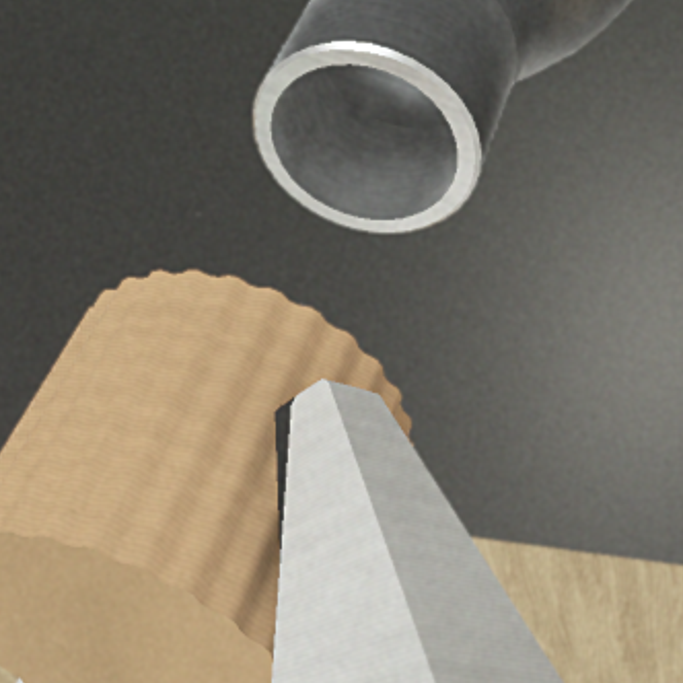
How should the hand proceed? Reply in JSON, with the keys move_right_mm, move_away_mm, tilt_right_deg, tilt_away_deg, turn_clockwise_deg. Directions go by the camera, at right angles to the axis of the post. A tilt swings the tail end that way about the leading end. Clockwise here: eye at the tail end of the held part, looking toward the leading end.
{"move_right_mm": 0.1, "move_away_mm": 0.0, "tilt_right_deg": 0, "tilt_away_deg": 0, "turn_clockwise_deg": 0}
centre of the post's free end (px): [362, 146]
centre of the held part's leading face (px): [240, 399]
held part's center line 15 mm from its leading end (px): [172, 541]
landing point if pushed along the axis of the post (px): [360, 145]
